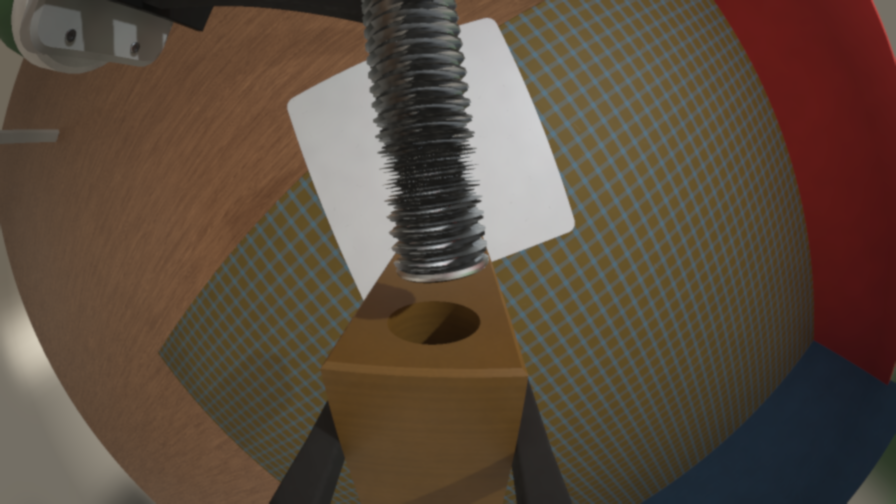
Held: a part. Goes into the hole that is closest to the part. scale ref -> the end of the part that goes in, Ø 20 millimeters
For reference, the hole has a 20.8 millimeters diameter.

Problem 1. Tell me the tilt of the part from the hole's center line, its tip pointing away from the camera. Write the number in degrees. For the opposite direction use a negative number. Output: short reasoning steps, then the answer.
If it were straight, the part would be seen about 72° from end-on
It's seen about 73° from end-on
Its rear end leans 73 - 72 = 1° away from the camera, so its tip points towards the camera
Answer: -1

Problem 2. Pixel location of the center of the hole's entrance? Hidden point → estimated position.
[433, 320]

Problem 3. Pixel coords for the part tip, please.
[442, 267]

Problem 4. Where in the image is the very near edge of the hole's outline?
[433, 344]

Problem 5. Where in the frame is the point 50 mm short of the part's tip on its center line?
[412, 32]

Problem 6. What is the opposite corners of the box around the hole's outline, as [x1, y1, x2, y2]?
[387, 301, 480, 344]

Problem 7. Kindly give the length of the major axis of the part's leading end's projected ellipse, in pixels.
86 px

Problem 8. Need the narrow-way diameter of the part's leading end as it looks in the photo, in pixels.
26 px

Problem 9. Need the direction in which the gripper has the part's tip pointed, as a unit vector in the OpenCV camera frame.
[0.12, 0.96, 0.24]

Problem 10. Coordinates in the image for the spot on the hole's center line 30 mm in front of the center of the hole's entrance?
[431, 182]

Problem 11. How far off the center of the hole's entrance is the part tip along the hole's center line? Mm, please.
12.4 mm

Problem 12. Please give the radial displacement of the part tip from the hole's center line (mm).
2.1 mm
